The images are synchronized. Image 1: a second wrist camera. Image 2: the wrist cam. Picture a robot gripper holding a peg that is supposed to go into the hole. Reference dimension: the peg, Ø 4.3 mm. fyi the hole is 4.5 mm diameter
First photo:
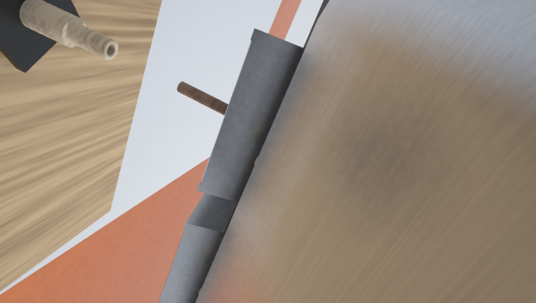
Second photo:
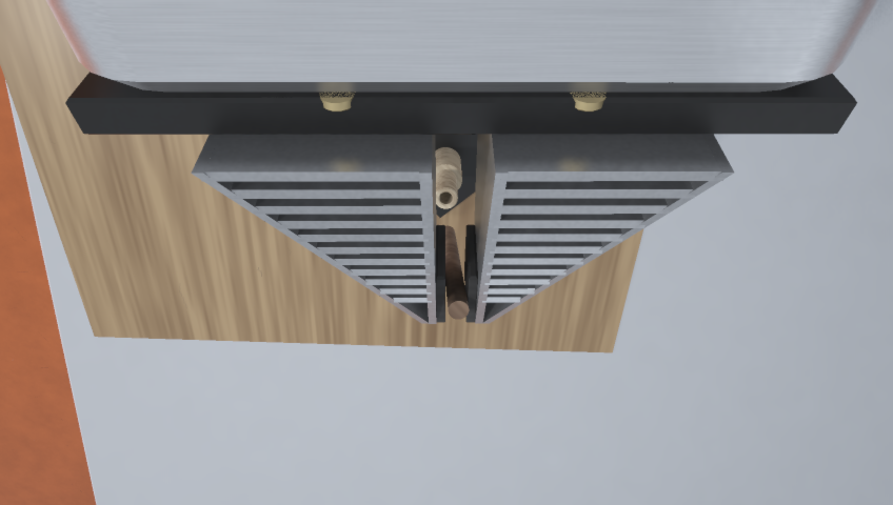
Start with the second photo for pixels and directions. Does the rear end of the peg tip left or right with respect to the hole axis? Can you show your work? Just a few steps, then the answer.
Leading end at (447, 232)
30 mm back along its center line: (453, 274)
If it were straight, that would be at (448, 291)
The difference has a component of 5.1 px right
At about 4.21 px/mm, that's 5.1 / 4.21 = 1.2 mm
Its rear end leans asin(1.2 / 30) = 2° that way, so its leading end points left
So: right

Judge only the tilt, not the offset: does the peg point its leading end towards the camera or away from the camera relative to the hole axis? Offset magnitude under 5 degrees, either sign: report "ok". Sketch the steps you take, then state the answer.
If it were straight, the peg would be seen about 28° from end-on
It's seen about 19° from end-on
Its rear end leans 28 - 19 = 9° towards the camera, so its leading end points away from the camera
So: away

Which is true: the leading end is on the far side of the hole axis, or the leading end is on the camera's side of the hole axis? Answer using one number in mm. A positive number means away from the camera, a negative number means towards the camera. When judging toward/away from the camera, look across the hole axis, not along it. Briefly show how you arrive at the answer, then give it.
The second photo: leading end at (447, 232), hole at (446, 198)
The first photo: leading end at (180, 86), hole at (111, 50)
Let g be the gap along the axis, d the offset away from the second photo's camera, and s the offset to the right in the second photo
s ≈ 0.3 mm
In the second photo it looks 9.8 mm out along the axis: 0.41 g + 0.91 d = 9.8
In the first photo it looks 24.9 mm out along the axis: 0.84 g + 0.5 d - 0.21 s = 24.9
Solving: g = 31.8 mm, d = -3.6 mm
So: -3.6
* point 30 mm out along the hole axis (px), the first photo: (180, 83)
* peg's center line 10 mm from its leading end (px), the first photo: (203, 98)
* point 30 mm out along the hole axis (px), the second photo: (446, 240)
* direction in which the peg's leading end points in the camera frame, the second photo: [-0.04, -0.36, 0.93]
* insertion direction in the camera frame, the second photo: [-0.01, -0.50, 0.87]
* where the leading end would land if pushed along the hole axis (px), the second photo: (446, 188)
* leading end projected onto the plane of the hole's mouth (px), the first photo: (105, 50)

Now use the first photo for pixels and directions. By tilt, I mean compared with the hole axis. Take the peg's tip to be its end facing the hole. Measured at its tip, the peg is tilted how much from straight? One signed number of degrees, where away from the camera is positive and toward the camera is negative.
+9°
